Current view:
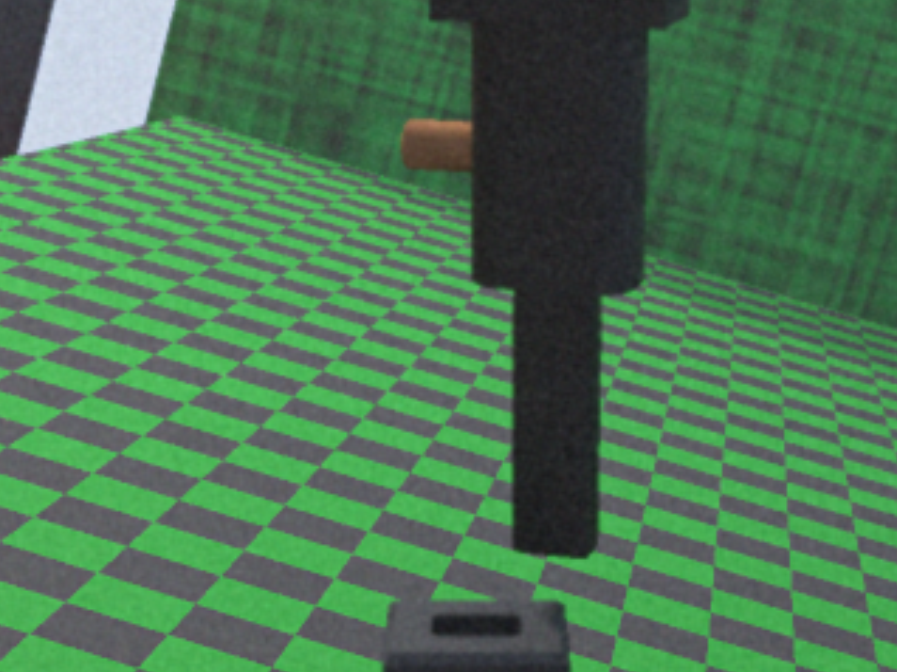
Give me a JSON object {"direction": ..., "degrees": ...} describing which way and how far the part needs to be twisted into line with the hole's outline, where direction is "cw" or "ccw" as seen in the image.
{"direction": "ccw", "degrees": 17}

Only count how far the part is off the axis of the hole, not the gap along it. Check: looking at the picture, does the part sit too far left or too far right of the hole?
Too far right

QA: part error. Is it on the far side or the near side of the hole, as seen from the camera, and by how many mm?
Far side, 3 mm
